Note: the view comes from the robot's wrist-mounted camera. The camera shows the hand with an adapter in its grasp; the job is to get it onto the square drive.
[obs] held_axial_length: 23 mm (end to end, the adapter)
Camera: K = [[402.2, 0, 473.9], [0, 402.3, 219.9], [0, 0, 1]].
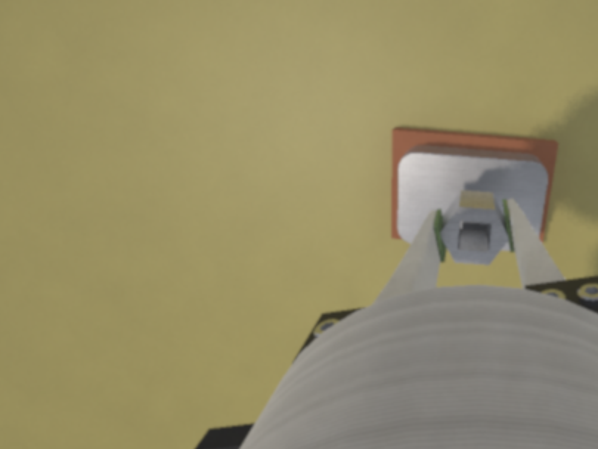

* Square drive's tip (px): [474, 235]
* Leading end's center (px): [474, 216]
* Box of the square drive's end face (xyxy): [460, 222, 489, 248]
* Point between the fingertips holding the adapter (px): [474, 220]
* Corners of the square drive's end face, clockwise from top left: [462, 222], [489, 224], [486, 248], [460, 246]
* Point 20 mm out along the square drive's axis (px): [474, 254]
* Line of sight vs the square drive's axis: 24°
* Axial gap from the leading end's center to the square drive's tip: 0 mm
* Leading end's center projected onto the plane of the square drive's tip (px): [474, 216]
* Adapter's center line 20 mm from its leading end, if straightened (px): [474, 234]
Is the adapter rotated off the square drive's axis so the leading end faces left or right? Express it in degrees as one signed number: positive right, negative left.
0
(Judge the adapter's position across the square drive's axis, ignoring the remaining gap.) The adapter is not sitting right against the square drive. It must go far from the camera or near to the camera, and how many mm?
Far from the camera, by 10 mm.
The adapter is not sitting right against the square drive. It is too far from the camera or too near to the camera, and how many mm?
Too near to the camera, by 10 mm.
